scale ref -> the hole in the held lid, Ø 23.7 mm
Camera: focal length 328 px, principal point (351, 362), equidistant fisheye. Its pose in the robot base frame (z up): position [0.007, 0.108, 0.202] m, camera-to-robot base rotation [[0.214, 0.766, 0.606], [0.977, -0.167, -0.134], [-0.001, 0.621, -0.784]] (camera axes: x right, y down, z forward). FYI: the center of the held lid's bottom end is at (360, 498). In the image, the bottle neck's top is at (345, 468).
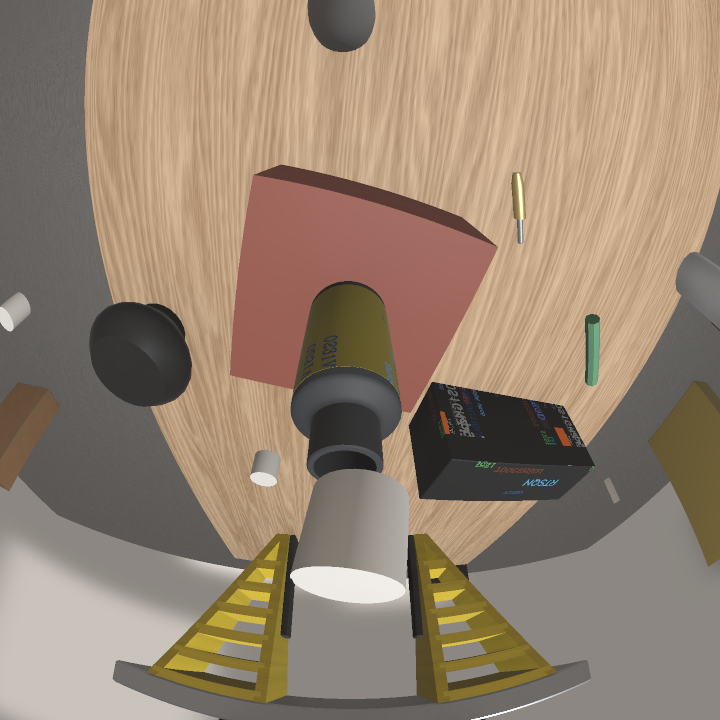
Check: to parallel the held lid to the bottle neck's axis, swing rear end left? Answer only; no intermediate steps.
no

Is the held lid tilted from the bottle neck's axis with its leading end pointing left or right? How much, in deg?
right, 7°

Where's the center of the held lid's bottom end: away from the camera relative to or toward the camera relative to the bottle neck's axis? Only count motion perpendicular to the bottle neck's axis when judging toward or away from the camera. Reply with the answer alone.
away

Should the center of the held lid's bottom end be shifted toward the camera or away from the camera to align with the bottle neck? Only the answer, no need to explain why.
toward

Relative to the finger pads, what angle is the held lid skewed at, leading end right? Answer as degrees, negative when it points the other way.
8

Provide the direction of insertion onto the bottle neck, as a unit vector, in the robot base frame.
[0.00, 0.00, -1.00]

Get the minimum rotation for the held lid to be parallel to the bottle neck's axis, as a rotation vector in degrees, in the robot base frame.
[-6, 7, 0]

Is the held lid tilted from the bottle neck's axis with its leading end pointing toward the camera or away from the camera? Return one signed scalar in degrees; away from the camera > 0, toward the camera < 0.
6

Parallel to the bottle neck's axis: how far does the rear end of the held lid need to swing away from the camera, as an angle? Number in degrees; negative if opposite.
6

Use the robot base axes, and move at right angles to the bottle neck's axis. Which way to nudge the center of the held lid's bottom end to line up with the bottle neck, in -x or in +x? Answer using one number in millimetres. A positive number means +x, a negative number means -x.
-6.3

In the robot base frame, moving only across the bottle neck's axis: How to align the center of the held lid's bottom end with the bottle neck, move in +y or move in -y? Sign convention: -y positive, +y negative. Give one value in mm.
3.3

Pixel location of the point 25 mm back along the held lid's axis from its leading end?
(349, 575)

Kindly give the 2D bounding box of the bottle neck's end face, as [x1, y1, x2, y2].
[308, 447, 382, 487]

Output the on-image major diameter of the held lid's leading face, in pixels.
96 px

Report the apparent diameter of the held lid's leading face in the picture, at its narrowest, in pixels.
52 px

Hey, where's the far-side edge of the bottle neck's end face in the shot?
(345, 487)

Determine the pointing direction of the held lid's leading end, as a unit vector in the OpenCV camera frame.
[0.13, -0.53, 0.84]

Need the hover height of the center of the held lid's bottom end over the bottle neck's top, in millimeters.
6.9 mm

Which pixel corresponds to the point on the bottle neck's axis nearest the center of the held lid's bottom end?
(344, 489)

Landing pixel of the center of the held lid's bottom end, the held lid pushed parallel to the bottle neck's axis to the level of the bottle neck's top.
(360, 478)
